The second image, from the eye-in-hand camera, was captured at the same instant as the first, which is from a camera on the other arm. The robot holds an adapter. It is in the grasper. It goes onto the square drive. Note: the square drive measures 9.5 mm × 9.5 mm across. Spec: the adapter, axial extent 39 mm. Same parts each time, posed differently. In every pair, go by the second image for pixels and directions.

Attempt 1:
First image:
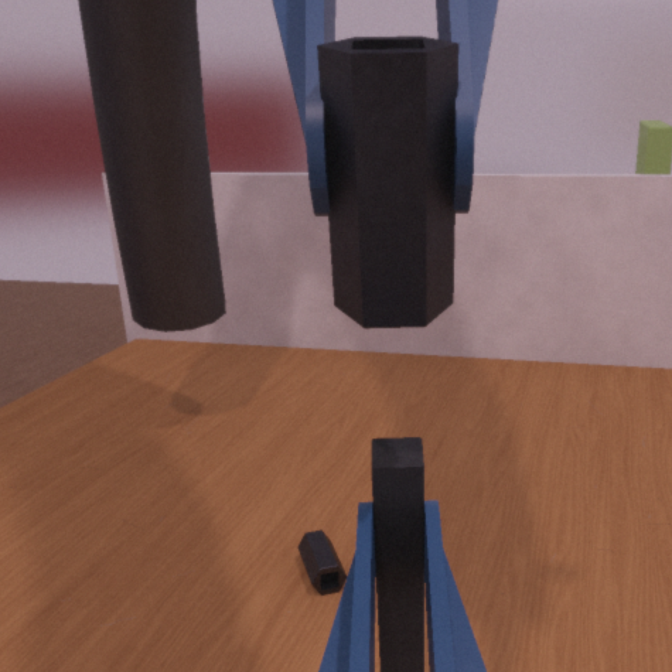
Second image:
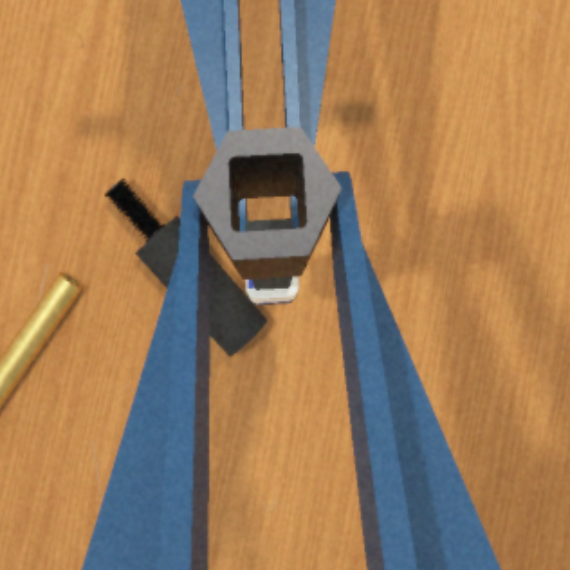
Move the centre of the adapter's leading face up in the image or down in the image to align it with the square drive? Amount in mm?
0.0 mm
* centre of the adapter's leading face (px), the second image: [269, 226]
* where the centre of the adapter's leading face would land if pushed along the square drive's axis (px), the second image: [270, 244]
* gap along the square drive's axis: 29.1 mm

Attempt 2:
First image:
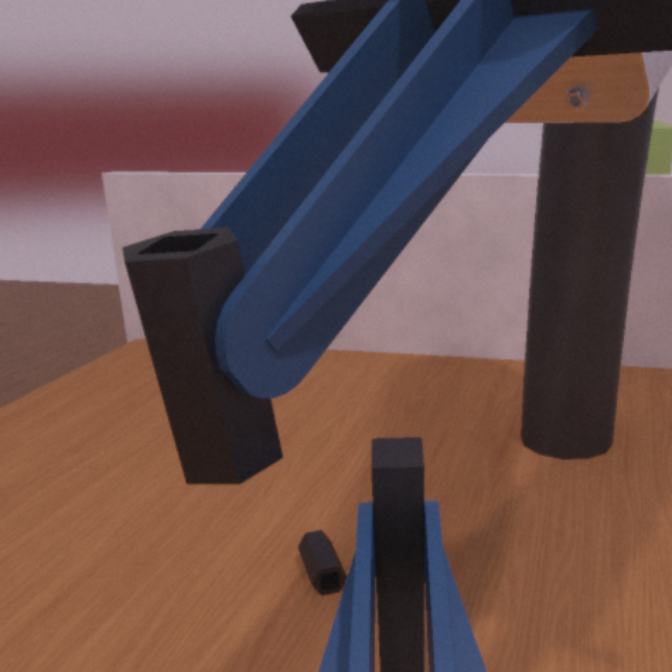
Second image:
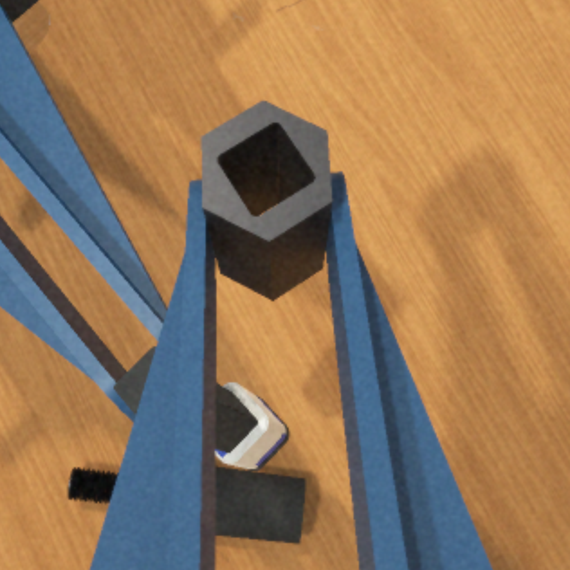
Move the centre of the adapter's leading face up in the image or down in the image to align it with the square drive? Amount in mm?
down, 22.6 mm
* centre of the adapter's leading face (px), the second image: [270, 242]
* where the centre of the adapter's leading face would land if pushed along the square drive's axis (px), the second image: [271, 244]
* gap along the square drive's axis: 1.4 mm

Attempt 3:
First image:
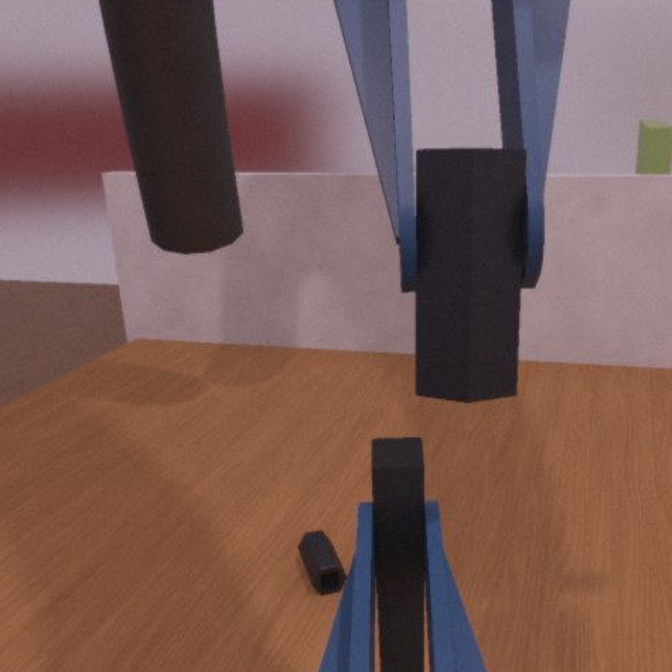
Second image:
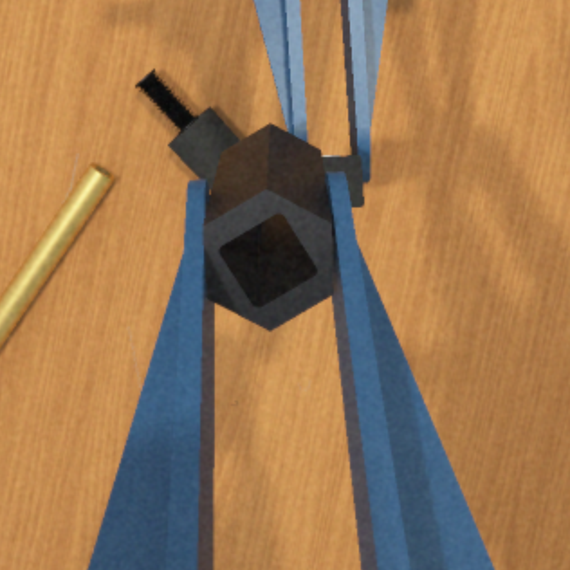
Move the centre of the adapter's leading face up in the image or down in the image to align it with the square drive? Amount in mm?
down, 0.5 mm
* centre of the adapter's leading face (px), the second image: [271, 178]
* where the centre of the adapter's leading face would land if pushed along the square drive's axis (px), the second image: [272, 179]
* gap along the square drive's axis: 13.8 mm
